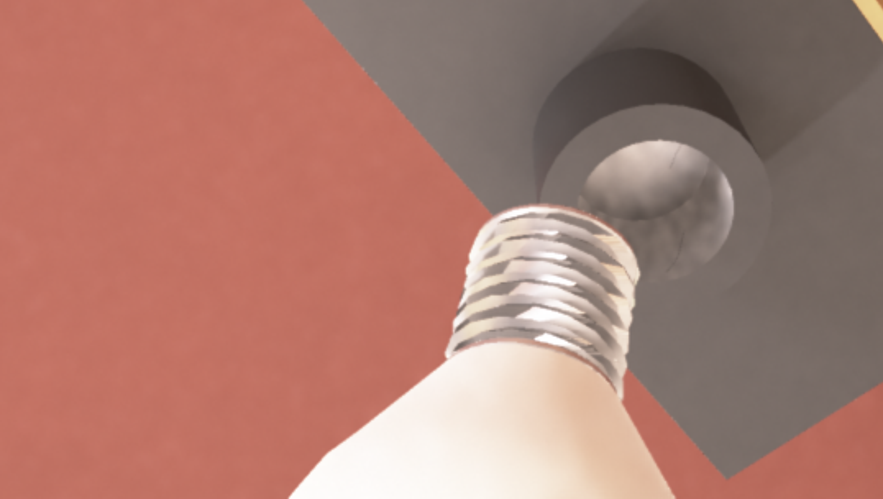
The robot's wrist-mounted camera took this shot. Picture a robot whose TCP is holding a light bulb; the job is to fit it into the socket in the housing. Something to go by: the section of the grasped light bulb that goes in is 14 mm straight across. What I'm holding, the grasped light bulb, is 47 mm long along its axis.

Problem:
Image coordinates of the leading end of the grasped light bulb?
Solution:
(556, 255)

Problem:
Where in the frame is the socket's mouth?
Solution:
(655, 213)

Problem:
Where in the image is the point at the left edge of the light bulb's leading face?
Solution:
(478, 254)

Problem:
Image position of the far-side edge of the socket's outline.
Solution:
(668, 280)

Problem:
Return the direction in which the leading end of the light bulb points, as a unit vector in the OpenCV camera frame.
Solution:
[0.19, -0.69, 0.70]

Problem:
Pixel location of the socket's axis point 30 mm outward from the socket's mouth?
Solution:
(705, 386)

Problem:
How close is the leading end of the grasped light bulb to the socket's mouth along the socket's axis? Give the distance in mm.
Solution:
18.7 mm

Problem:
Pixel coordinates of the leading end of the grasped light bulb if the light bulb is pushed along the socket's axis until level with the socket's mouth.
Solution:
(545, 164)

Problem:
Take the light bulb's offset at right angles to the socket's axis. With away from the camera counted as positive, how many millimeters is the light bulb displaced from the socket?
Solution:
-7.4 mm

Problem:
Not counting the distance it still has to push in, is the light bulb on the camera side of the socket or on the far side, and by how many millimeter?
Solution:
On the camera side, 7.4 mm.

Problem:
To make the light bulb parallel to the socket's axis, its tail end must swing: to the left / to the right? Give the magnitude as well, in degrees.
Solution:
16° right

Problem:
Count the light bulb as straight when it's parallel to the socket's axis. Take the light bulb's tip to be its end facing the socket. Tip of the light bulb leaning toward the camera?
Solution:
Yes

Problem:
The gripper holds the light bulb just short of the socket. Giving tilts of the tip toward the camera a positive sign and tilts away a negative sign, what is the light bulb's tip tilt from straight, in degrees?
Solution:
+21°

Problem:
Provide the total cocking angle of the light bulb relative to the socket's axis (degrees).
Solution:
26
